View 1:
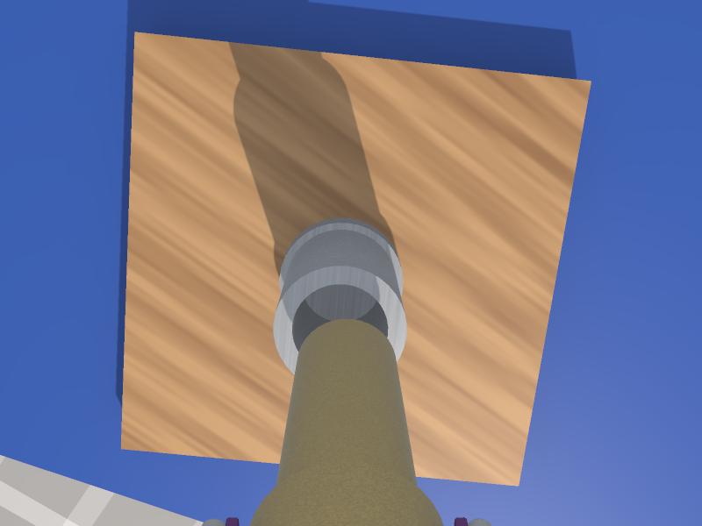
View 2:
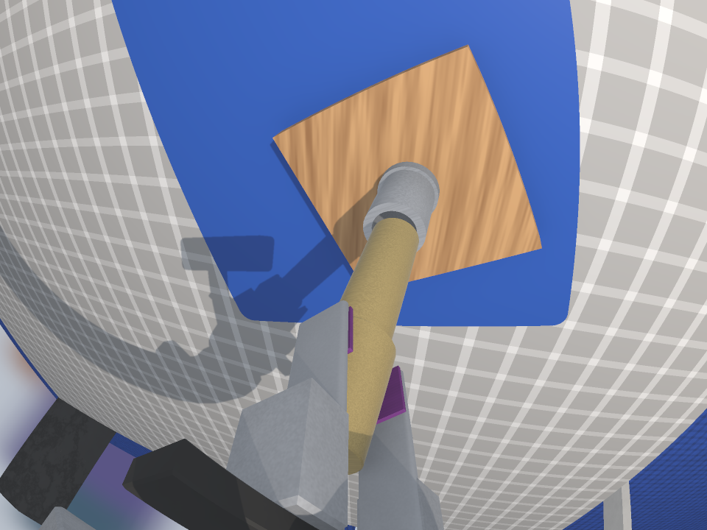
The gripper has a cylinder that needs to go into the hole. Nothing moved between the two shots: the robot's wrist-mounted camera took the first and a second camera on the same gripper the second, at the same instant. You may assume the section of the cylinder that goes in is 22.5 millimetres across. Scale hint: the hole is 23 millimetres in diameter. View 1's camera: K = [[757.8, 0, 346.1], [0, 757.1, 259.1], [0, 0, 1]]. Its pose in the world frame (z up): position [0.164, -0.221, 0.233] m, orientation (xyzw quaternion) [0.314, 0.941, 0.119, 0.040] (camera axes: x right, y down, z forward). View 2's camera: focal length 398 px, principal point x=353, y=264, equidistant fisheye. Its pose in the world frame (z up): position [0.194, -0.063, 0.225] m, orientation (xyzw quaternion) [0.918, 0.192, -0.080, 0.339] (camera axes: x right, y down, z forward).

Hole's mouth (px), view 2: x=394, y=231
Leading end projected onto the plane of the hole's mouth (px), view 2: x=399, y=225
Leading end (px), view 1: x=346, y=366
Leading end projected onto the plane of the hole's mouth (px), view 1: x=346, y=347
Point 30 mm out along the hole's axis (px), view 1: x=338, y=380
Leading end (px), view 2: x=395, y=238
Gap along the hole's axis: 11.9 mm
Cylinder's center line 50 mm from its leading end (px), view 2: x=368, y=311
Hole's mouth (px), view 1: x=340, y=330
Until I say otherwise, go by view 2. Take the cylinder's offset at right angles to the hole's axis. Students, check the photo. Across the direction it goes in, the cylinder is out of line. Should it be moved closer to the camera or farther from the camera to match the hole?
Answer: Farther
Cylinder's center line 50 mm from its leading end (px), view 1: x=346, y=485
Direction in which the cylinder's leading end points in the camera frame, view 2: [0.28, -0.59, 0.76]
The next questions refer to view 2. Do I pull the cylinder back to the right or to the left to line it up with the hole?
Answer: left
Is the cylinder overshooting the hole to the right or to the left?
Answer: right
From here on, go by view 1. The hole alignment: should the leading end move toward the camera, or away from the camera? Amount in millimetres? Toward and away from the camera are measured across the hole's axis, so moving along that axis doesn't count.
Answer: Toward, 4.3 mm
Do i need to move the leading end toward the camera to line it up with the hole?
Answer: Yes
